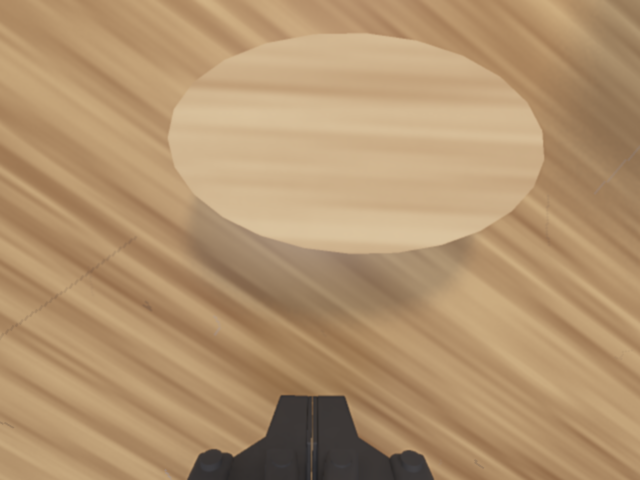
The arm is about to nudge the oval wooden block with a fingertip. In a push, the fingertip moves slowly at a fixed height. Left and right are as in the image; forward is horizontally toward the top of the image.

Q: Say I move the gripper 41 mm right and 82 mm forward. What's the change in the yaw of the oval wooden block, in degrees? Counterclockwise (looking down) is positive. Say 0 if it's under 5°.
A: 43
